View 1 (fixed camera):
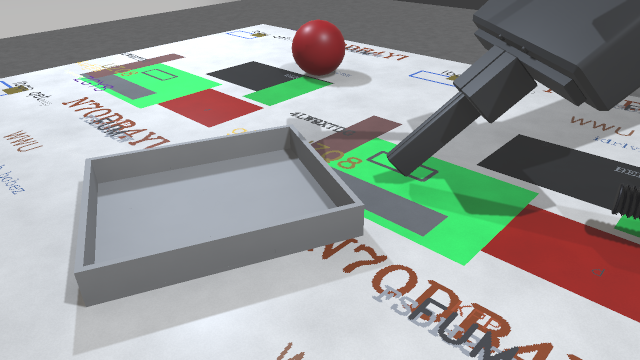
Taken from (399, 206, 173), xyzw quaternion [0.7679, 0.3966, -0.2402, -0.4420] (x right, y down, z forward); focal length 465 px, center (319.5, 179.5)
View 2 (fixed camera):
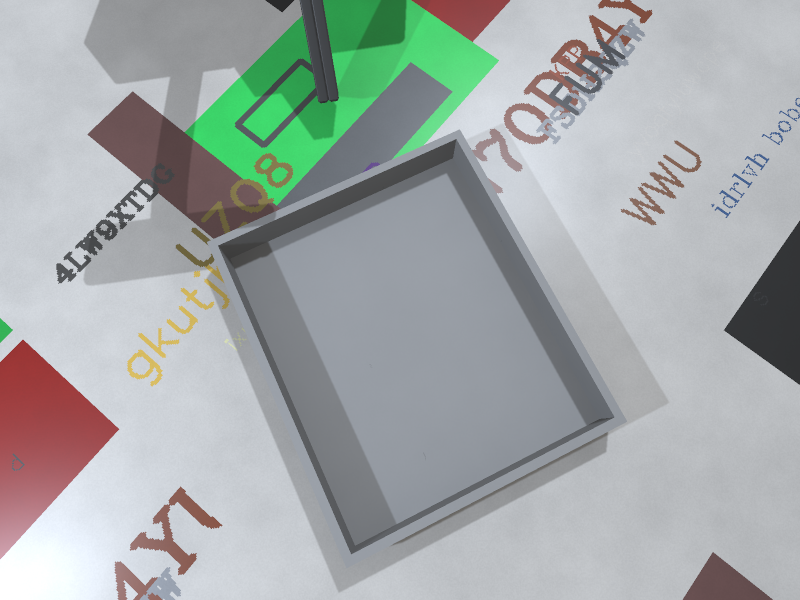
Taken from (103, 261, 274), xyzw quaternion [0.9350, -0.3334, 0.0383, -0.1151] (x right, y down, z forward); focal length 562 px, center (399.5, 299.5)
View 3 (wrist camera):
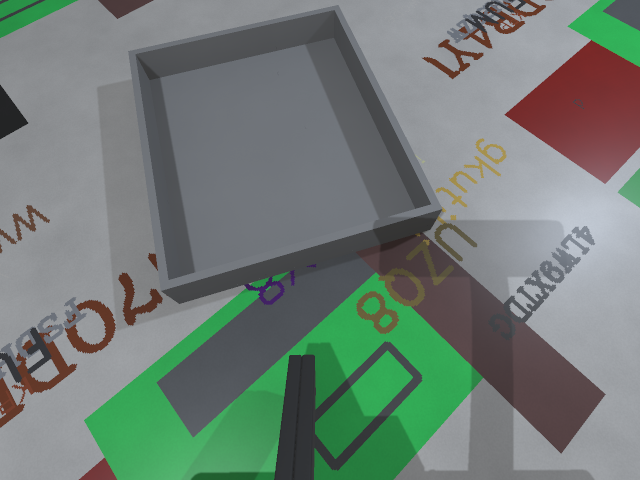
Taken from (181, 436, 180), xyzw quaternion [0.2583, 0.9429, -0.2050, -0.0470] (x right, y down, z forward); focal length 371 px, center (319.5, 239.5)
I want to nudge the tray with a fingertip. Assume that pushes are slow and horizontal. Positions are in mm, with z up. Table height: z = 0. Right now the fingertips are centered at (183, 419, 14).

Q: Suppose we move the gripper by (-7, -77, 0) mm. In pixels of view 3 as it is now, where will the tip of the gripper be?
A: (239, 224)

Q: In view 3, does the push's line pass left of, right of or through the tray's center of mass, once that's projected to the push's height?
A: Left of it

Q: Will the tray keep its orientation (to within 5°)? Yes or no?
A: No
